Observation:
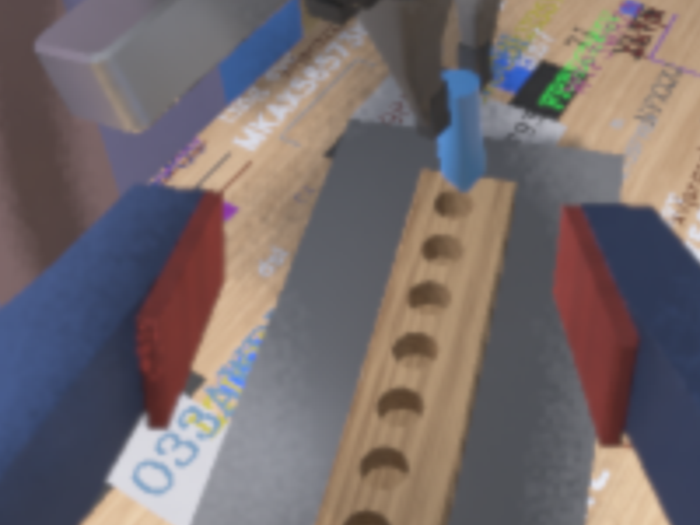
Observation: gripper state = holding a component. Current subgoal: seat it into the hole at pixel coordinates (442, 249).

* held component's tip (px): (464, 188)
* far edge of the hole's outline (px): (442, 233)
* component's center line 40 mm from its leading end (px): (456, 86)
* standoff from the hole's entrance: 27 mm
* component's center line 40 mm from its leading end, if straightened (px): (467, 91)
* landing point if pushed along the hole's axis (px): (463, 244)

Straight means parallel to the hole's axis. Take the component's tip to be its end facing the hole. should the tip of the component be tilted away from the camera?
yes

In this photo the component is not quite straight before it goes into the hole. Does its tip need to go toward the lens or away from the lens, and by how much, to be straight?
Away from the lens, 3°

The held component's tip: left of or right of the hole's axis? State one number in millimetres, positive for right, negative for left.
7

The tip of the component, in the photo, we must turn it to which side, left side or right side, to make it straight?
left

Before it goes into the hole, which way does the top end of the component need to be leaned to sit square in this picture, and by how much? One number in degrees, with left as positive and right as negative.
-5°
